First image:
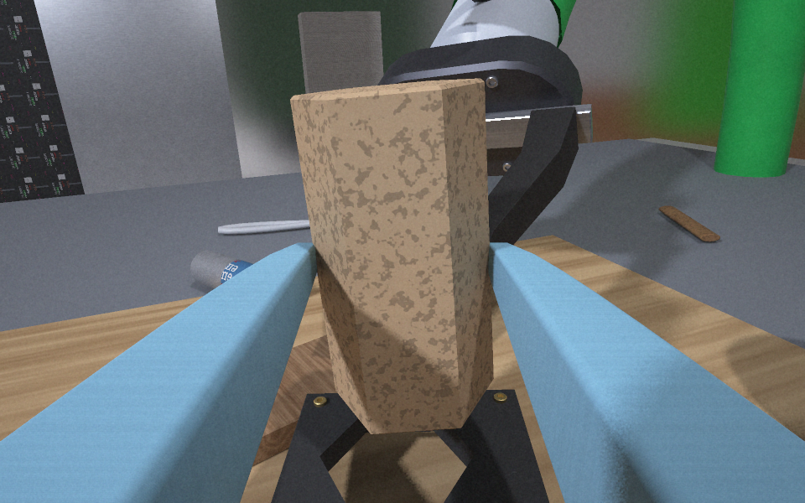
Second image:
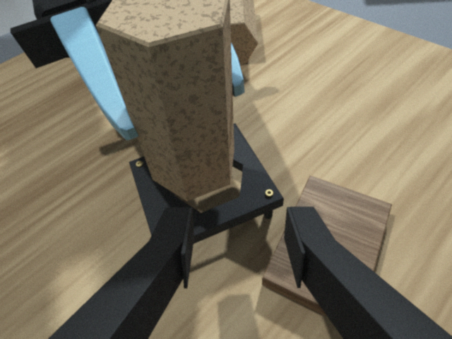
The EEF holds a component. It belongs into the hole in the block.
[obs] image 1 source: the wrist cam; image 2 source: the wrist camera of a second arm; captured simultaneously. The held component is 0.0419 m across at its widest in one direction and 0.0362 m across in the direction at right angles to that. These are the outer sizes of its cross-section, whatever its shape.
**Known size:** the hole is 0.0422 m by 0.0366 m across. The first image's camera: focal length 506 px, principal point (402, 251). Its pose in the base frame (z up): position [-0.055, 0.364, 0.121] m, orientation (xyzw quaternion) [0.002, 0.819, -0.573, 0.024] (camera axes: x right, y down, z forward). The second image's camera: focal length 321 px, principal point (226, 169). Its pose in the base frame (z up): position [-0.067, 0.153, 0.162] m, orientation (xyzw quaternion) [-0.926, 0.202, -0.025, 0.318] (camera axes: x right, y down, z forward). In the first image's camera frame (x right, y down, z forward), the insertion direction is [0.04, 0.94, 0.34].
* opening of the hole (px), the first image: (396, 454)
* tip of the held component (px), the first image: (414, 387)
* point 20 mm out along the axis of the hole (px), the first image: (393, 392)
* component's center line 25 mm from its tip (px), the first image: (406, 301)
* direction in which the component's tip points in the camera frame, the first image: [0.09, 0.94, 0.34]
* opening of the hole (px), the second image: (207, 178)
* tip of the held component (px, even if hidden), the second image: (195, 165)
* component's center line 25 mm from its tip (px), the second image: (188, 128)
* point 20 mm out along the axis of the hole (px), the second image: (202, 154)
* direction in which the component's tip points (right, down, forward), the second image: [0.04, 0.61, 0.79]
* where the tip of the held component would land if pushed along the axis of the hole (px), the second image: (200, 187)
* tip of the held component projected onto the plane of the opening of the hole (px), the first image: (416, 444)
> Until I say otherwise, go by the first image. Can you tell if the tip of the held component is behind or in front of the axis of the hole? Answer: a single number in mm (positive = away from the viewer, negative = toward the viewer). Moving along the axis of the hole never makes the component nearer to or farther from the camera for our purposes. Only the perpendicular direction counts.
3.4
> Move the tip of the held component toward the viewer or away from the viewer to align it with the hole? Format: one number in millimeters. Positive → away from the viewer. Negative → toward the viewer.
-3.4
